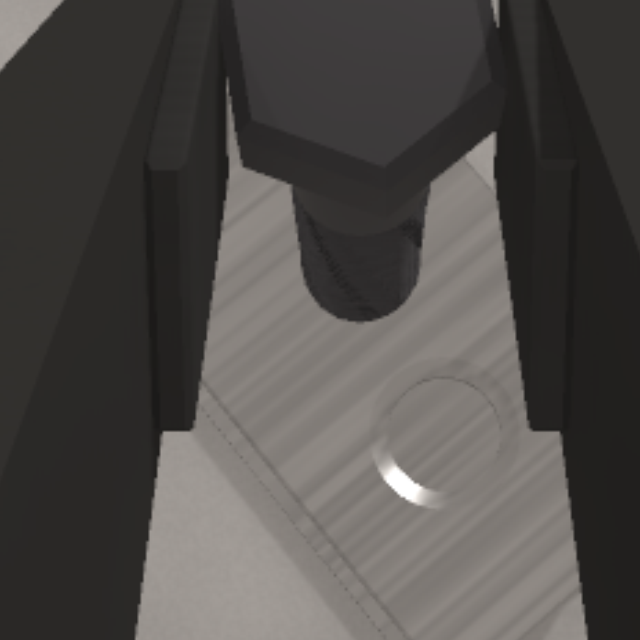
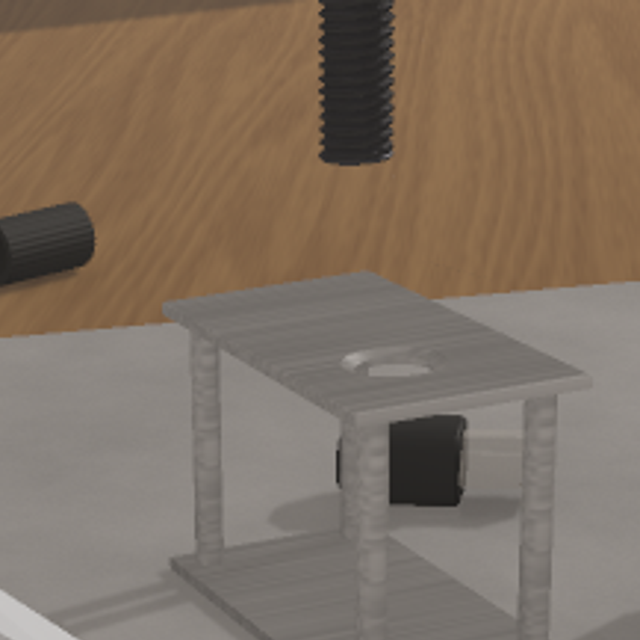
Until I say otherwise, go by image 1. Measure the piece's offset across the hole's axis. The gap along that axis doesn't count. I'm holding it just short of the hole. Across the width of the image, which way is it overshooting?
To the left.

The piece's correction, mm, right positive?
9.2 mm

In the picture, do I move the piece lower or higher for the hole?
Move it lower in the picture.

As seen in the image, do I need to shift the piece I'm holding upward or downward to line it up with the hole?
downward
